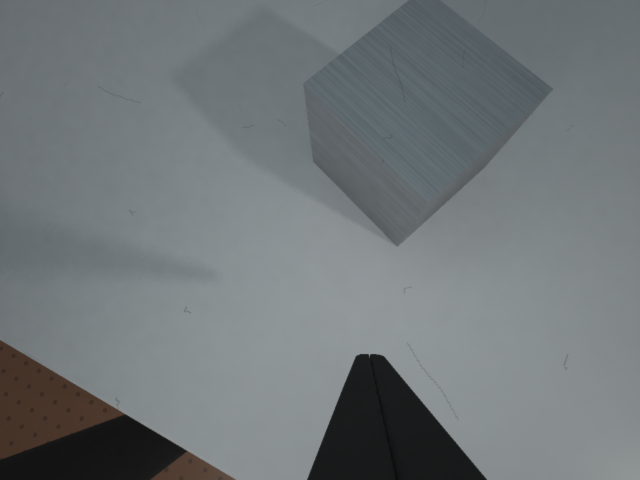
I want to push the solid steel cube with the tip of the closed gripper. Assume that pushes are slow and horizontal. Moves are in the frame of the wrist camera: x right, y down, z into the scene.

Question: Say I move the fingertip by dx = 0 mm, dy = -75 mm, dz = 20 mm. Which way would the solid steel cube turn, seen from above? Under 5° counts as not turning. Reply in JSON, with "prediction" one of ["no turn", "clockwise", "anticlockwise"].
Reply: {"prediction": "clockwise"}

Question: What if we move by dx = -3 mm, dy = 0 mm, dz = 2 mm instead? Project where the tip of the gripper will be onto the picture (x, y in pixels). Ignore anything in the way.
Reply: (359, 357)
